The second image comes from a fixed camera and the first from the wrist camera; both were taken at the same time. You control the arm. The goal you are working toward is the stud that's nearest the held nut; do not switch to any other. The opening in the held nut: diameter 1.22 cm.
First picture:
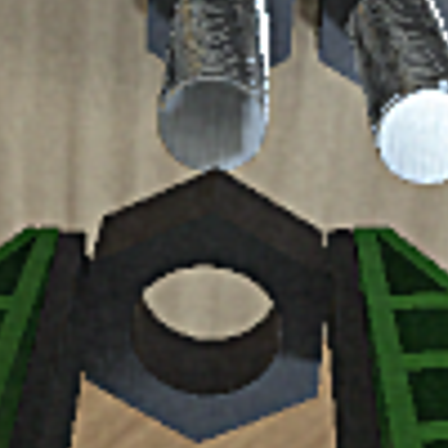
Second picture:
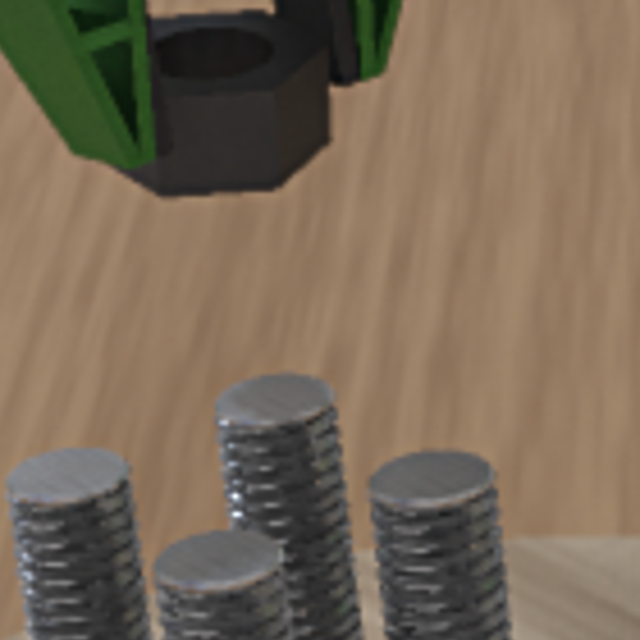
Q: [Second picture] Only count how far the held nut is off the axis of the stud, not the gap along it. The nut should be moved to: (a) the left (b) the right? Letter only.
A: b

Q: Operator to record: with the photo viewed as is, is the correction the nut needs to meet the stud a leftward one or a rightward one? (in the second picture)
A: Rightward

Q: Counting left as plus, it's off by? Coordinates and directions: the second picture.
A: 2.7 mm

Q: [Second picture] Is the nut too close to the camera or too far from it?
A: Too far

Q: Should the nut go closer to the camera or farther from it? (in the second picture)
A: Closer

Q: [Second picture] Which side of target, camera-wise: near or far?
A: Far.

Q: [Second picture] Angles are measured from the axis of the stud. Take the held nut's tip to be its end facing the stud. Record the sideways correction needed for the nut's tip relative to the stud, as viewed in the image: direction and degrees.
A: Right, 3.3°

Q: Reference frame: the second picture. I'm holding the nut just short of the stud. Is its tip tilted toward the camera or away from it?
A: Away from the camera.

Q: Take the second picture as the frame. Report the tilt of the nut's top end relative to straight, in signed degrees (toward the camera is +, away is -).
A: +4.7°

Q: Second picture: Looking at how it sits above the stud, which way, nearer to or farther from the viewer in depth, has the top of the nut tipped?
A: Toward the viewer
